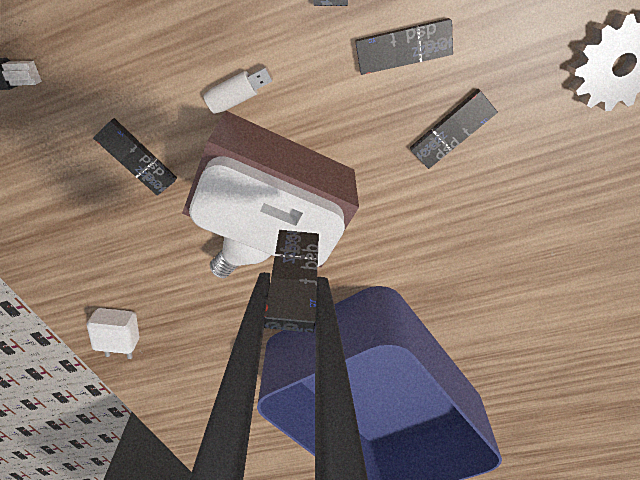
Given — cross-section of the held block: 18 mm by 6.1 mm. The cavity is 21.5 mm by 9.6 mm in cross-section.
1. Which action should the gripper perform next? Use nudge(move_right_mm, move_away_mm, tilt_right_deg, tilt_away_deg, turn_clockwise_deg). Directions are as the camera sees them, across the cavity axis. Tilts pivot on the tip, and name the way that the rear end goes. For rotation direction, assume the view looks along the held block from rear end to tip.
nudge(-9.8, 12.2, 0, -4, 20)
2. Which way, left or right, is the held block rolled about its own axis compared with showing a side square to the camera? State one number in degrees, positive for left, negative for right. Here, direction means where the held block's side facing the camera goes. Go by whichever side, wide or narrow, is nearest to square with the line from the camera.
0
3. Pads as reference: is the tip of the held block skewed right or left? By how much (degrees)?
1 degree right
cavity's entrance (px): x=281, y=212
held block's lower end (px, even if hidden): x=298, y=236
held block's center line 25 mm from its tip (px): x=294, y=274
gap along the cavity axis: 38.5 mm
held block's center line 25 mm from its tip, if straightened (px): x=295, y=271
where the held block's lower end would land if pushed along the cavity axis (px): x=302, y=194
